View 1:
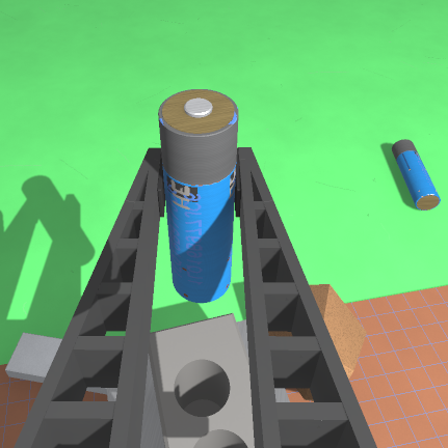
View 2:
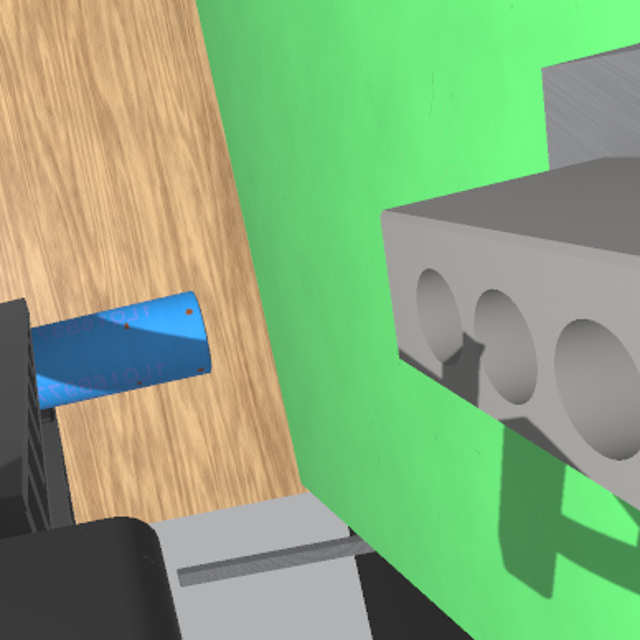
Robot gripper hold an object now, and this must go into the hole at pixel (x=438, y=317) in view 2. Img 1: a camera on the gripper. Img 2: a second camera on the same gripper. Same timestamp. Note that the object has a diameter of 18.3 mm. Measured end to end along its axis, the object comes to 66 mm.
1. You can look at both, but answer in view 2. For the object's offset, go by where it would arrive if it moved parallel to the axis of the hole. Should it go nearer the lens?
Yes
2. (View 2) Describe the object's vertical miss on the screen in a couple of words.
Too far up
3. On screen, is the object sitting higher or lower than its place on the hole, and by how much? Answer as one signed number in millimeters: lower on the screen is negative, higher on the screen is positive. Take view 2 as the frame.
+7.7 mm
